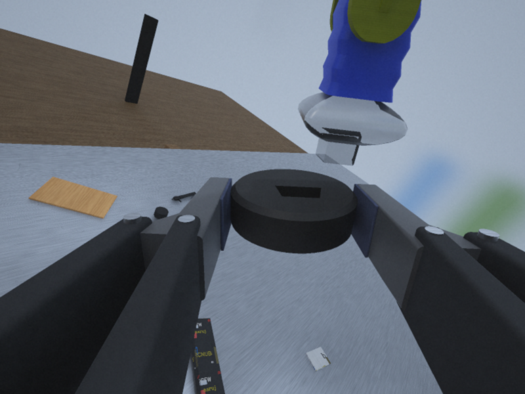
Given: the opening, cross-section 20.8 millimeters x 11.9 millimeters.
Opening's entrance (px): (299, 191)
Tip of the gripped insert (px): (336, 160)
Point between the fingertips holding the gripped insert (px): (359, 43)
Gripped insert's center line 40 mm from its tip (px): (360, 64)
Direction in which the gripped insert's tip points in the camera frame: [-0.11, 0.87, 0.47]
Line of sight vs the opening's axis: 68°
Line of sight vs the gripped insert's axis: 72°
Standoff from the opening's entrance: 10.4 mm
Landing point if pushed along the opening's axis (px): (332, 181)
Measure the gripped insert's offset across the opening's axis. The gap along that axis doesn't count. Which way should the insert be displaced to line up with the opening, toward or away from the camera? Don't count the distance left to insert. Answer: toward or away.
toward
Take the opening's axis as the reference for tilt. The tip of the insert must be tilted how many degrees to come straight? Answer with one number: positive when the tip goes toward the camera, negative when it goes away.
+4°
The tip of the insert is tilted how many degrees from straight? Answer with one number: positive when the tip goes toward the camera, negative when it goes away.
-4°
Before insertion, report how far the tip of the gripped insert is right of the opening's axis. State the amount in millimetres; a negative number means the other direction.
14.0
